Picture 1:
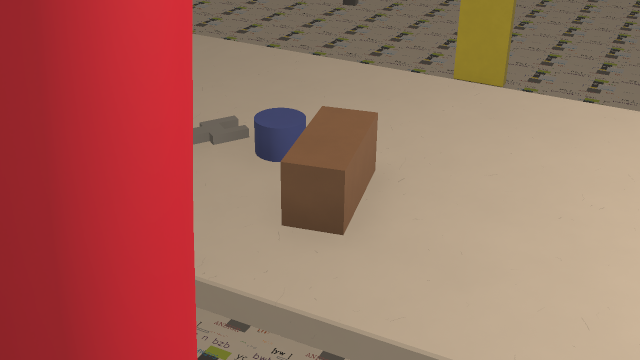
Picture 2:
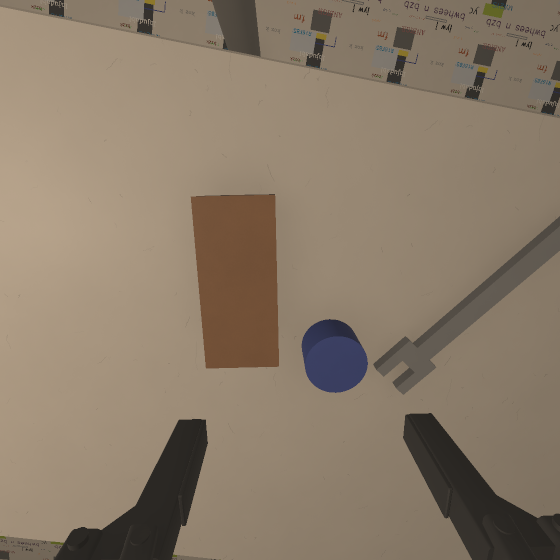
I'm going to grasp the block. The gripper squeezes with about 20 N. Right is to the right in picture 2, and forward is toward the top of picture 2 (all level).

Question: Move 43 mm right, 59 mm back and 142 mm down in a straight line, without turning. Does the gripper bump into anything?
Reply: No
